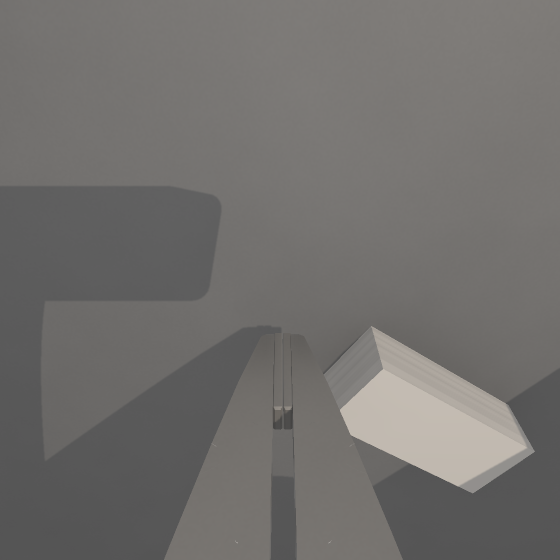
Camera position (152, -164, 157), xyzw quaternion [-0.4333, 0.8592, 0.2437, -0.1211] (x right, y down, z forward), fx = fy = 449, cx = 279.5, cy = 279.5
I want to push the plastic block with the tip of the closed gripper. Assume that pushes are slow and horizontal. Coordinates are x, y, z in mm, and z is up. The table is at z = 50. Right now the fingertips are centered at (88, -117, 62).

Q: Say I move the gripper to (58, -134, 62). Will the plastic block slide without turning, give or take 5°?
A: No.

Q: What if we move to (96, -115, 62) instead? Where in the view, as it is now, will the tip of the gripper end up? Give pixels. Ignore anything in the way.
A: (257, 327)

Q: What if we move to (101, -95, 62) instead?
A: (192, 349)
